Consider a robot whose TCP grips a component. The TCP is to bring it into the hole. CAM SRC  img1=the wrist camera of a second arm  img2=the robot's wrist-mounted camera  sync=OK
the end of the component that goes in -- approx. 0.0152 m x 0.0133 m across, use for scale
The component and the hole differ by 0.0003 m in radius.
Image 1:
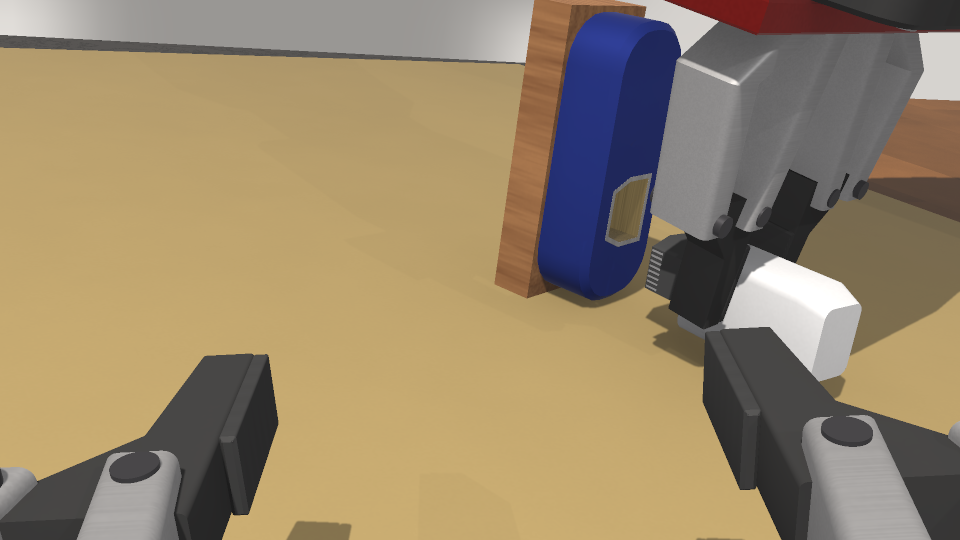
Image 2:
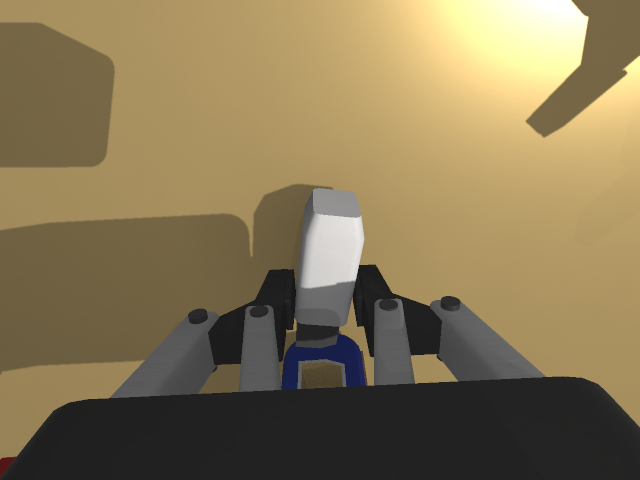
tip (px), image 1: (667, 263)
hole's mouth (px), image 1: (627, 211)
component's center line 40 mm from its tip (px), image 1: (801, 326)
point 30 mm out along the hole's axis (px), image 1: (735, 248)
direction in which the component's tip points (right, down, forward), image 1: [-0.58, -0.34, 0.74]
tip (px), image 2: (315, 331)
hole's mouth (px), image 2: (321, 380)
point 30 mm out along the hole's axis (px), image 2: (312, 313)
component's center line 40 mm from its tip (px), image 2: (331, 230)
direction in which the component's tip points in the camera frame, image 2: [-0.12, 0.85, 0.51]
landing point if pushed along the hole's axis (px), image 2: (319, 358)
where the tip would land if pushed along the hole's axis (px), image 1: (622, 247)
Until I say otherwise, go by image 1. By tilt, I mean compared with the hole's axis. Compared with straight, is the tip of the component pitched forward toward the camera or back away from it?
The tip is pitched back away from the camera.
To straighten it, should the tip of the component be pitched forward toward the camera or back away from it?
The tip should be pitched forward toward the camera.
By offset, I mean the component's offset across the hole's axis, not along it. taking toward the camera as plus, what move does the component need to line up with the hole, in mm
+3.7 mm
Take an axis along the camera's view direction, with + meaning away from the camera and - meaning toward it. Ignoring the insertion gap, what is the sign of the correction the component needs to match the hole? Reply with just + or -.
-
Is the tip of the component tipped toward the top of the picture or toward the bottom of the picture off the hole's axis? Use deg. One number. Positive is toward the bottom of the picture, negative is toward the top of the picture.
-3.6
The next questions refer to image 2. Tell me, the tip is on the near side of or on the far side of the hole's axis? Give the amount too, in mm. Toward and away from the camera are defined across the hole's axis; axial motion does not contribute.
far side, 9.5 mm
